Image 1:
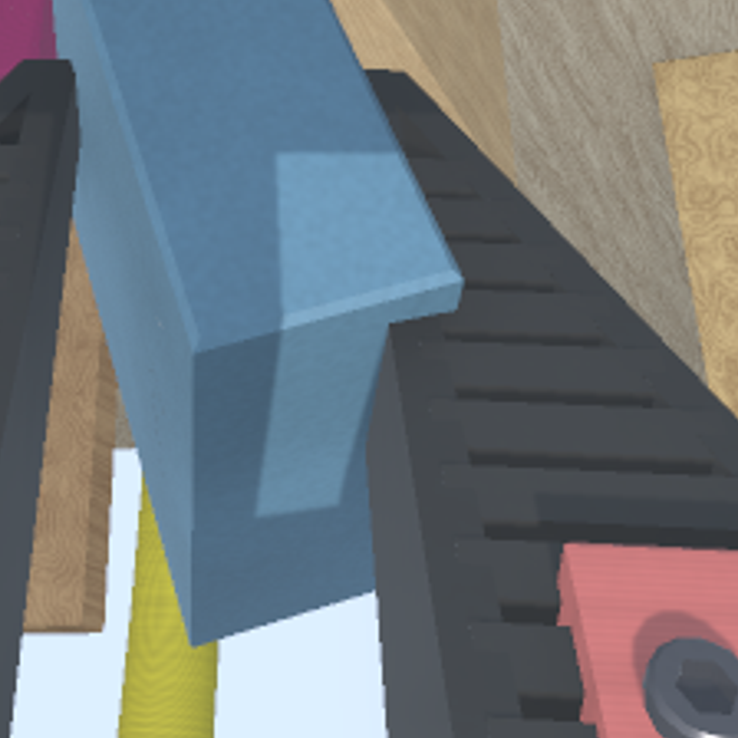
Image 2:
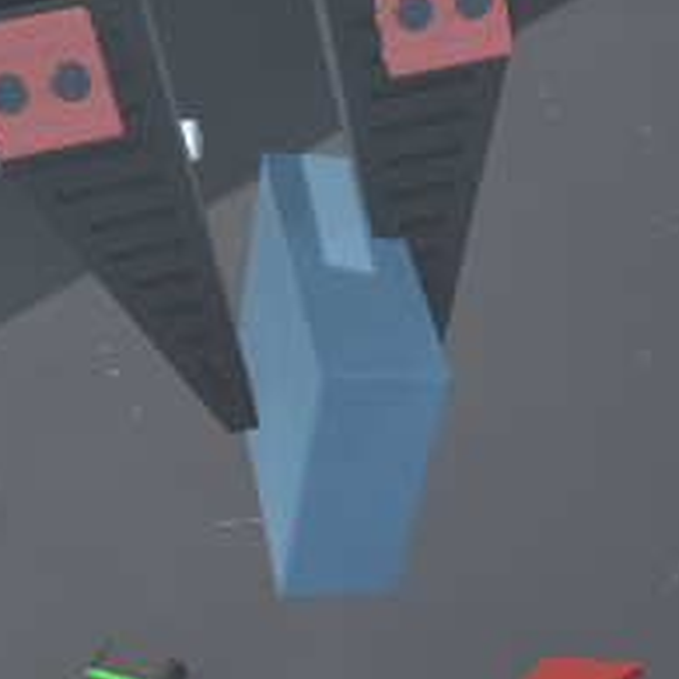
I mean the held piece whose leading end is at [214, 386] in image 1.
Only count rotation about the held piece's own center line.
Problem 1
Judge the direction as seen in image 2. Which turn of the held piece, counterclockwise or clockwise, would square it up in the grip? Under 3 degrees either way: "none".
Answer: counterclockwise
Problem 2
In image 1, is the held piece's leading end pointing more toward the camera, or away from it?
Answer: away
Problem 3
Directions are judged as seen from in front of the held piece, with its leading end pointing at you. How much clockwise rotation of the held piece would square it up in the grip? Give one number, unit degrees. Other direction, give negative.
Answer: -18
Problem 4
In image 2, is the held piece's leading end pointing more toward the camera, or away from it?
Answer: toward
